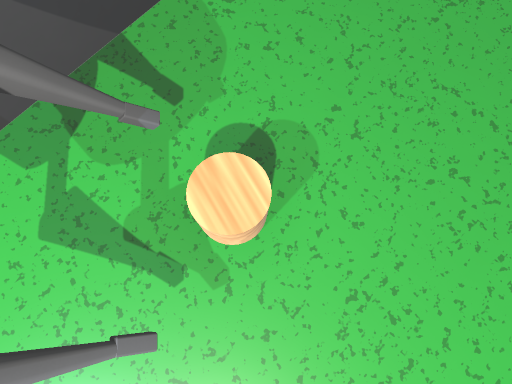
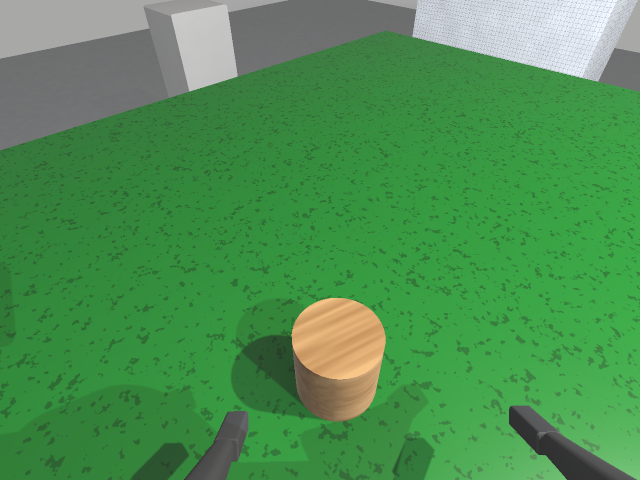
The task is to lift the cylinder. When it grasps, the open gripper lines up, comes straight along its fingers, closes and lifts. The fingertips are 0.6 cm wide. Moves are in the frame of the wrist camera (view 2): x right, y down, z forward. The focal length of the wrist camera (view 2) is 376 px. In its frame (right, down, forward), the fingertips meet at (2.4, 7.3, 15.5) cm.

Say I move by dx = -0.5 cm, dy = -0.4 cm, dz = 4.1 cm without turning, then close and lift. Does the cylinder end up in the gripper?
Yes.

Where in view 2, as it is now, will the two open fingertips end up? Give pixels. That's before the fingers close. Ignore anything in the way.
(253, 374) and (458, 370)

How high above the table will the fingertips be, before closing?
2.0 cm
